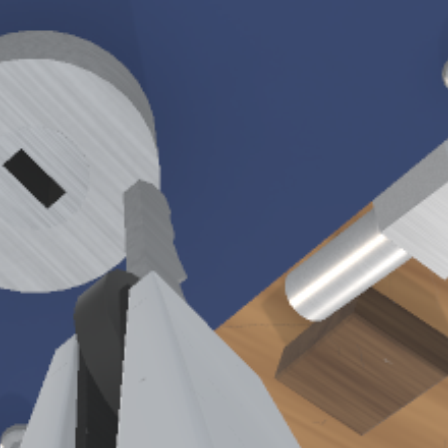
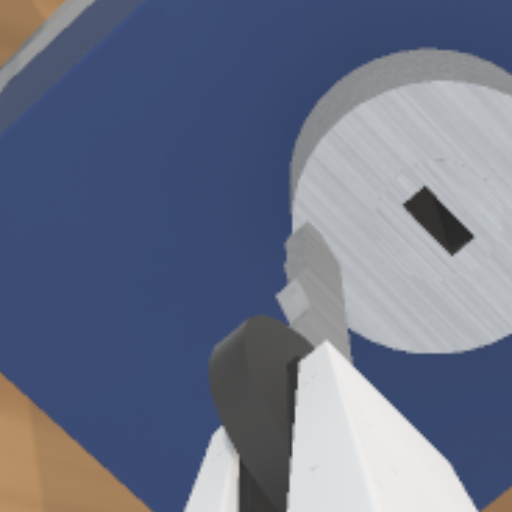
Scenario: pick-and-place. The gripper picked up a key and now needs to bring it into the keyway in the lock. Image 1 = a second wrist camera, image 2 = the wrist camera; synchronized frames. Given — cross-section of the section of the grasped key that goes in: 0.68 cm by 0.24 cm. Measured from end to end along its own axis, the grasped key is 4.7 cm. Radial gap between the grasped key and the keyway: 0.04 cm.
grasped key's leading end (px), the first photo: (150, 196)
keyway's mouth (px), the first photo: (34, 178)
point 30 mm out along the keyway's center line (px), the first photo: (16, 306)
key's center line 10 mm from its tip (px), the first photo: (154, 235)
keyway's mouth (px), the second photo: (438, 221)
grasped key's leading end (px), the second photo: (305, 235)
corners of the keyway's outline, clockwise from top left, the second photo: (401, 205), (425, 185), (475, 237), (451, 256)
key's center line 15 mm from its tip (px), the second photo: (310, 303)
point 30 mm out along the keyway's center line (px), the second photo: (483, 366)
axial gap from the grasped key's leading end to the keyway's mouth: 4.4 mm
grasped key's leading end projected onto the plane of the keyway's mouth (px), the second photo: (304, 218)
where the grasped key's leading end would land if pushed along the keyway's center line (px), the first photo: (149, 181)
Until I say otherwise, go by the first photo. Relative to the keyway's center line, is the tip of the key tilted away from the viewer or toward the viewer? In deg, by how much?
0°
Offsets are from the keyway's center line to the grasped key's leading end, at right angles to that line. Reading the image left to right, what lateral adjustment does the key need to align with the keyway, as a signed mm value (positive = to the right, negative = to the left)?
-13.3 mm
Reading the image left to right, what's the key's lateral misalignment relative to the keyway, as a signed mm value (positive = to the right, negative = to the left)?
+13.3 mm
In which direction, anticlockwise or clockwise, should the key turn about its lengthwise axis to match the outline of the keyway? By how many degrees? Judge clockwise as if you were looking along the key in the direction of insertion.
anticlockwise, 1°
